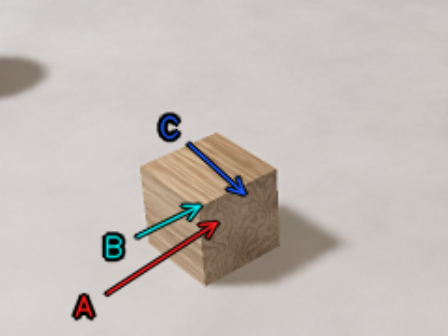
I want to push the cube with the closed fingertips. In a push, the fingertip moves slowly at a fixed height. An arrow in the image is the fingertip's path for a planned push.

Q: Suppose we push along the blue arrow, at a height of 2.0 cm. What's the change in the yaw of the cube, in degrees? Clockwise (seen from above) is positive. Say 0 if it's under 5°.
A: 42
